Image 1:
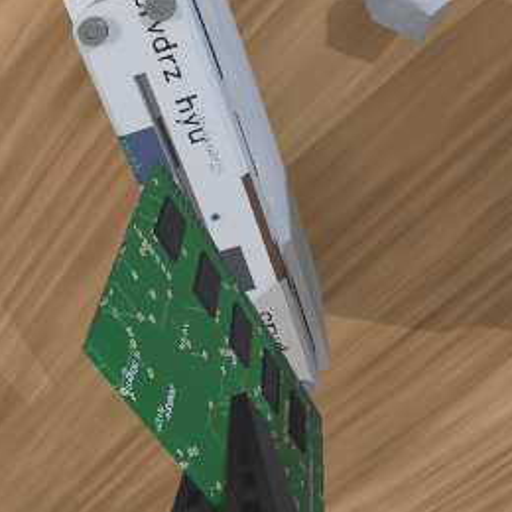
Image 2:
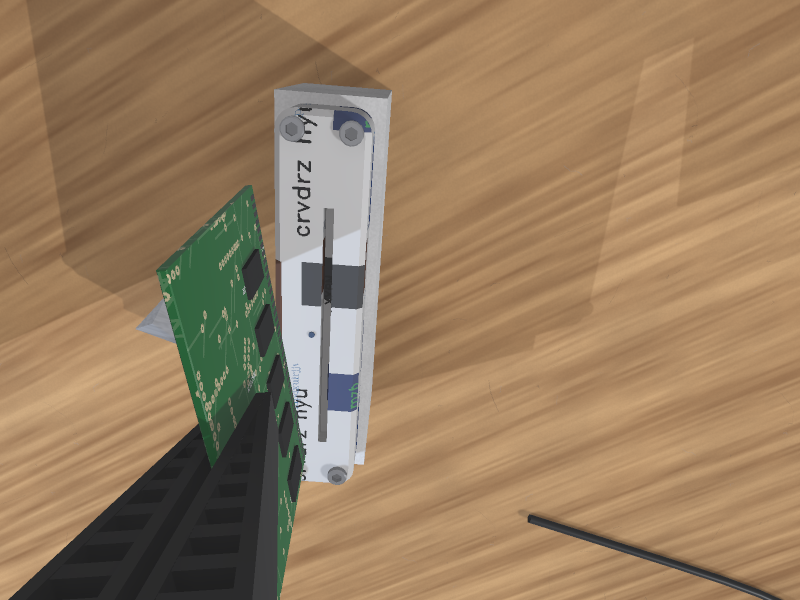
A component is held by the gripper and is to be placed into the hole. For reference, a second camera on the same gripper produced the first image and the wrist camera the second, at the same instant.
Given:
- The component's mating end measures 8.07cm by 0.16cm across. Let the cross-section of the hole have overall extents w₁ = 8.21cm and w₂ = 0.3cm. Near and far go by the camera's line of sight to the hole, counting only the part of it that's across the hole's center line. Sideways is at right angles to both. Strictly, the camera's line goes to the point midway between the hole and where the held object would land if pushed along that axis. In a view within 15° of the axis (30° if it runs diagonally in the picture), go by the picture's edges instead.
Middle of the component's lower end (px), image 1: [249, 303]
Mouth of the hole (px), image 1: [199, 221]
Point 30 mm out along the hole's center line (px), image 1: [190, 285]
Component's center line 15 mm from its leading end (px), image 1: [245, 344]
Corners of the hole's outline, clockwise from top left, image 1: [133, 78], [145, 74], [252, 340], [242, 343]
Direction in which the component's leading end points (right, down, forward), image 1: [0.06, -0.69, 0.73]
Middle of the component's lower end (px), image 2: [278, 334]
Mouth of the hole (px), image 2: [325, 335]
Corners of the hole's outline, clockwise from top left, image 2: [323, 209], [334, 210], [326, 441], [317, 440]
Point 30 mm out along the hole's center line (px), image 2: [310, 385]
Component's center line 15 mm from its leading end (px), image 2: [268, 362]
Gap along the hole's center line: 24.7 mm
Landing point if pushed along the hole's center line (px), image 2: [295, 298]
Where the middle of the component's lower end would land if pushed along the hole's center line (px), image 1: [249, 249]
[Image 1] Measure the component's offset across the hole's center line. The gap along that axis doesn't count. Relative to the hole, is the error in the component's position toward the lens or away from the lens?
Away from the lens
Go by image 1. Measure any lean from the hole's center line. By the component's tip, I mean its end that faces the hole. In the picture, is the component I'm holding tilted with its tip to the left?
No
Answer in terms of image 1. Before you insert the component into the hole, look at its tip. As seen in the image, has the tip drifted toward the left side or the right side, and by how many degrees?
The right side, 3 degrees
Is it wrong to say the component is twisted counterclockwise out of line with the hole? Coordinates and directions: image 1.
No
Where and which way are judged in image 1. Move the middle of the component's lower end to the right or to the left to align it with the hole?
Left
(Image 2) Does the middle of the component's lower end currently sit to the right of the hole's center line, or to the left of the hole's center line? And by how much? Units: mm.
12.7 mm left
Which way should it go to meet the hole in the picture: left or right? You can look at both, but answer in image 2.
Right
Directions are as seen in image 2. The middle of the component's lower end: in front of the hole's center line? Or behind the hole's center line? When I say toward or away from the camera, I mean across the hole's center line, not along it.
In front
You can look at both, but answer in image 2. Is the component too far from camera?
No
